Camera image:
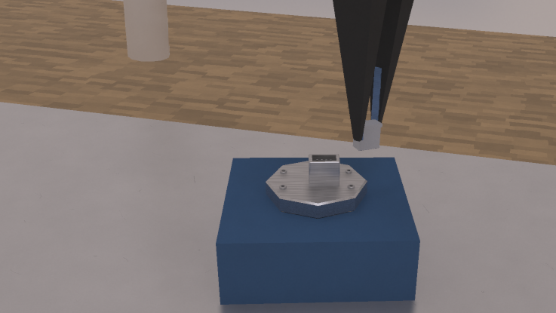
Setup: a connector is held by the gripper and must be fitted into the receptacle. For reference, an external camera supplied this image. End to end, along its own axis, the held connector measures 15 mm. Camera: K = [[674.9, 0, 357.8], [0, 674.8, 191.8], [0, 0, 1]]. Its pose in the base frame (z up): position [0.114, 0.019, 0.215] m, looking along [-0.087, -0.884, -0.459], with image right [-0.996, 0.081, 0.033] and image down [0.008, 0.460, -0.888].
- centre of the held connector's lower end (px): (366, 147)
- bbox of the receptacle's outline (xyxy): [311, 154, 336, 160]
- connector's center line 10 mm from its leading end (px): (367, 130)
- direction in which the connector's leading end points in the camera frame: [-0.06, 0.90, 0.43]
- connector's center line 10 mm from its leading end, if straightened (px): (366, 131)
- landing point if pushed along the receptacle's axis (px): (365, 149)

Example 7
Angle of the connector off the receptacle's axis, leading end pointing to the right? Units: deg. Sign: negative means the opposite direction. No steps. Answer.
-1

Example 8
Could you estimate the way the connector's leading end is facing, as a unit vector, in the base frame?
[0.03, 0.03, -1.00]

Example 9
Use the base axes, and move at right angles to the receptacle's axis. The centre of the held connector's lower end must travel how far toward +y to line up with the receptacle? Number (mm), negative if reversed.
12

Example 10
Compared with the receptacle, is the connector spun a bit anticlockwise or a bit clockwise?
anticlockwise

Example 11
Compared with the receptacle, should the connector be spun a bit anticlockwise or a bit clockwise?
clockwise

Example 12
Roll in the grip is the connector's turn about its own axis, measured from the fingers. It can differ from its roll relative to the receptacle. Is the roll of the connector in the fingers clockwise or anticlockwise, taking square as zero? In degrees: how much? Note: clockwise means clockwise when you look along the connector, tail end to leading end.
clockwise, 31°

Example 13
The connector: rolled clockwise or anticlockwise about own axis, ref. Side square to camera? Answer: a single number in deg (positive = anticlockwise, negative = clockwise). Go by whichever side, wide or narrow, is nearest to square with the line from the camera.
31

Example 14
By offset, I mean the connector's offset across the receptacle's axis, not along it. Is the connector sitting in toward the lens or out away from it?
out

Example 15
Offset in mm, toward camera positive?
-13 mm

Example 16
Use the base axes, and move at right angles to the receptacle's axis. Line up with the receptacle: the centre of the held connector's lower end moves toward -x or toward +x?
+x

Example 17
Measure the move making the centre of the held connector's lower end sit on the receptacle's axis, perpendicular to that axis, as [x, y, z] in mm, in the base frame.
[24.1, 11.7, 0.0]
